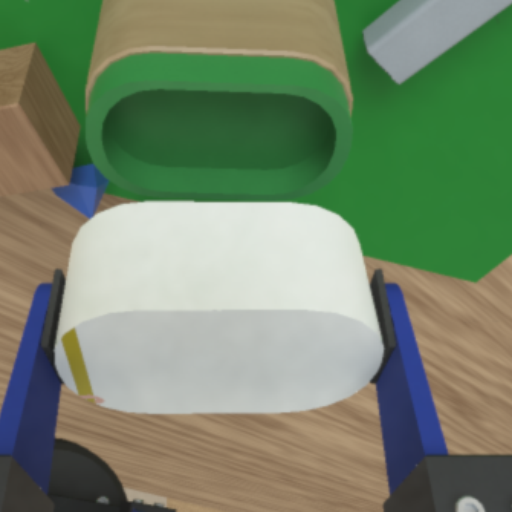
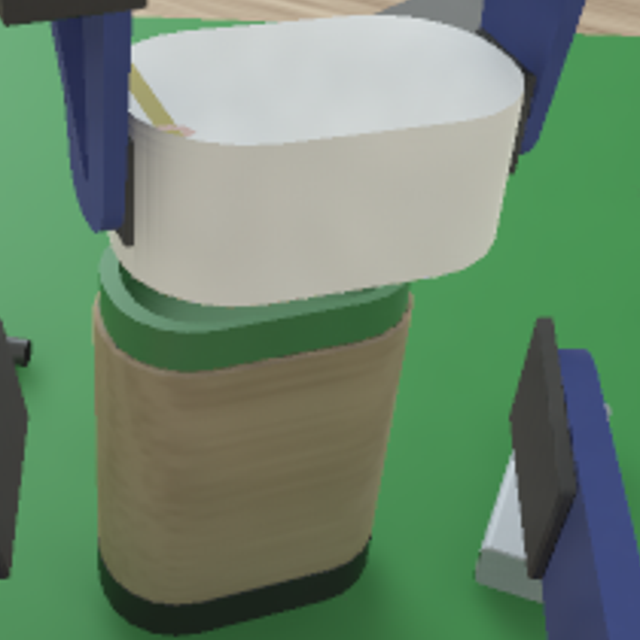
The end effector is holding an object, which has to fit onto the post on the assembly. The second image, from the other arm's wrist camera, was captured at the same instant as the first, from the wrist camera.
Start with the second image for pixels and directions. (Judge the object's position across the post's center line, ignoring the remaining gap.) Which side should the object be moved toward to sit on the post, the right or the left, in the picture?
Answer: left
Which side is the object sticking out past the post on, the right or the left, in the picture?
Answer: right
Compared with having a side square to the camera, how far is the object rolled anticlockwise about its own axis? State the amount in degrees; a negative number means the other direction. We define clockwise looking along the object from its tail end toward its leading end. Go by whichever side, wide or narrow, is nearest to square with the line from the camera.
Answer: 25
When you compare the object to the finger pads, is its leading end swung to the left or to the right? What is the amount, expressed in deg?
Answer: left, 2 degrees
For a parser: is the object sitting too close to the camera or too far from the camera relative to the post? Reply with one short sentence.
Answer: It is too close to the camera.
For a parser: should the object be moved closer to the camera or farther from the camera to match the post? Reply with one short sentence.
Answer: It should be moved farther from the camera.
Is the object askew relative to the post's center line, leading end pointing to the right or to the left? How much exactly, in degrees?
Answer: right, 1 degree
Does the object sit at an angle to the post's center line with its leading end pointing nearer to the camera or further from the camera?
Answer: nearer
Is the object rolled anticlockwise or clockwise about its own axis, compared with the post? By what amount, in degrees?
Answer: 0 degrees
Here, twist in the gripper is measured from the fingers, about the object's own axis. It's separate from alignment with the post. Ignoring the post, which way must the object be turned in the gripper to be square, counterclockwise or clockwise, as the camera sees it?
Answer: It must be turned counterclockwise in the gripper.
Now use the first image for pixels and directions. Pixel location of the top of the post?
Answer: (219, 147)
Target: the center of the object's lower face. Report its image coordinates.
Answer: (216, 265)
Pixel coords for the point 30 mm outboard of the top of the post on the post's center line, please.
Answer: (219, 264)
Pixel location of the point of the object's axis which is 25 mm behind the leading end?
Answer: (219, 366)
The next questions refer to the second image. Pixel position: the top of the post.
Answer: (259, 261)
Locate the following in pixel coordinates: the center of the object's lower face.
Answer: (304, 227)
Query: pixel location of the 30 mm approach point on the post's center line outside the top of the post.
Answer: (272, 106)
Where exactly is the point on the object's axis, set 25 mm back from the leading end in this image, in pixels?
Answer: (319, 76)
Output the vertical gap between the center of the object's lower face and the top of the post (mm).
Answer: 18.2 mm
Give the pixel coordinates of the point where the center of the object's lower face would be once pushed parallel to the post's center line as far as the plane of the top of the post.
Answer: (294, 318)
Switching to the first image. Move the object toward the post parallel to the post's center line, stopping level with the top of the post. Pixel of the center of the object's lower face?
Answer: (216, 201)
